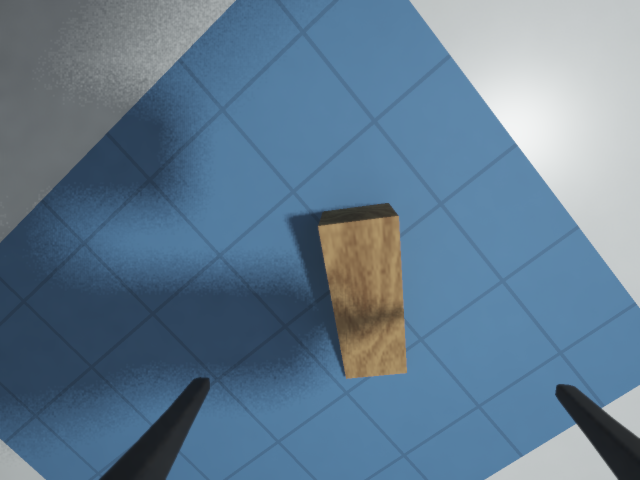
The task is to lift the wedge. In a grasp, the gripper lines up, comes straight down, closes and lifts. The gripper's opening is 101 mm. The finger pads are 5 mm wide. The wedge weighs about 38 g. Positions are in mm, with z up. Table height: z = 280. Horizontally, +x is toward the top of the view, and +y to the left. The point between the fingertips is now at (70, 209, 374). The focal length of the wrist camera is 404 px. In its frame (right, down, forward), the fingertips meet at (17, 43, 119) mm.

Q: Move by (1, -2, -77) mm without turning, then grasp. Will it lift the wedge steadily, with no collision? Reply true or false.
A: true

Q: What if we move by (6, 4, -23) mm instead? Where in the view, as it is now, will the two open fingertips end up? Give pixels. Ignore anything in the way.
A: (218, 329) and (511, 333)

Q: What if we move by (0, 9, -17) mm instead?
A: (199, 353) and (499, 358)

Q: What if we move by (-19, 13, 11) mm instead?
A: (159, 461) and (519, 473)

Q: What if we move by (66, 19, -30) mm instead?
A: (171, 158) and (474, 154)

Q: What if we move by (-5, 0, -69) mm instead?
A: (257, 308) and (477, 310)

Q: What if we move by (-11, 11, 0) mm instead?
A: (176, 413) and (511, 422)

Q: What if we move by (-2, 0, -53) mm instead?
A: (249, 317) and (490, 319)
